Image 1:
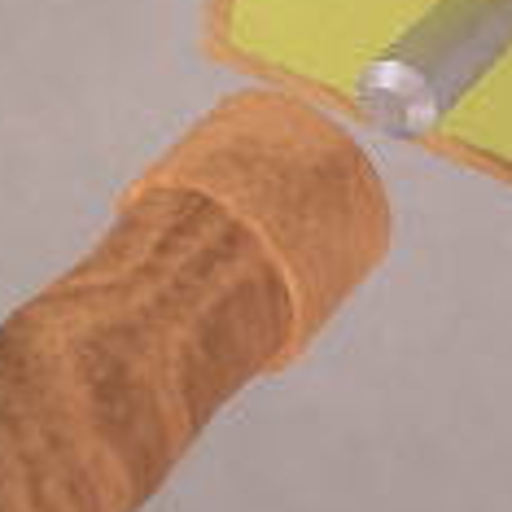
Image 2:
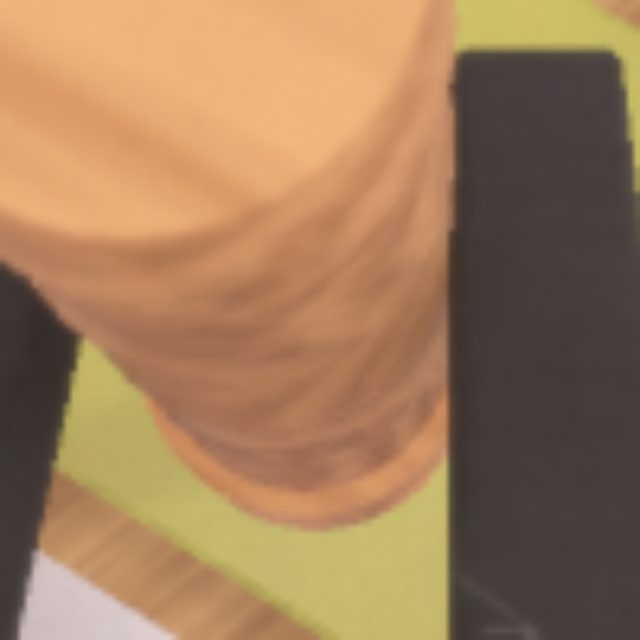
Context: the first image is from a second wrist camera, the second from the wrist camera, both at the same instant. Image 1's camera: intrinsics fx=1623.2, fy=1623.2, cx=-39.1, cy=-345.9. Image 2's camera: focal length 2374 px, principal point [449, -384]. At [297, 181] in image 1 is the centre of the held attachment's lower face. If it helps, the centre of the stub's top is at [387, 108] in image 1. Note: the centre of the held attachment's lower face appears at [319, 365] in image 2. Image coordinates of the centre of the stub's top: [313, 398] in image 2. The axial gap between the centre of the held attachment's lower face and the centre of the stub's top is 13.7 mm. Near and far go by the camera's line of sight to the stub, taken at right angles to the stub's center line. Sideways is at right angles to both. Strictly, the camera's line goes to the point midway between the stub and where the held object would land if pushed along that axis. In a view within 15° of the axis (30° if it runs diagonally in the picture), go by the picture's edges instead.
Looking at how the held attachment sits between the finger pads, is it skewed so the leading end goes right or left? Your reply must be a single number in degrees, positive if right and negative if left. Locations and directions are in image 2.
0

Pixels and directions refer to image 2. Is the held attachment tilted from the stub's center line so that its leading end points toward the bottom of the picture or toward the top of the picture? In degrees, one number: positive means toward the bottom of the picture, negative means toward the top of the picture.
5

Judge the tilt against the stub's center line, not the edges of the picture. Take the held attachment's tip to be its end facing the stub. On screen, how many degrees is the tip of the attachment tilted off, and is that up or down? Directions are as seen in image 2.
5°, down

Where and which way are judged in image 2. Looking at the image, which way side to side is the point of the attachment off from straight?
Right

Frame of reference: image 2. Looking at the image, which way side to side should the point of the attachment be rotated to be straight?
Left

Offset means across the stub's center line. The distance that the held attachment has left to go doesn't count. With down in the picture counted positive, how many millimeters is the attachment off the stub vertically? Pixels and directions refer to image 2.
-1.7 mm
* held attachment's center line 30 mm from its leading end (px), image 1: [76, 406]
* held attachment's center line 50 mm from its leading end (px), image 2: [252, 206]
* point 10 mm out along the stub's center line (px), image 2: [316, 397]
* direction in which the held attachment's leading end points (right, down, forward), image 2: [0.00, 0.41, 0.91]
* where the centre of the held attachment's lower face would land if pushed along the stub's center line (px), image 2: [314, 370]
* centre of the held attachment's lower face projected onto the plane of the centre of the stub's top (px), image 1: [371, 110]
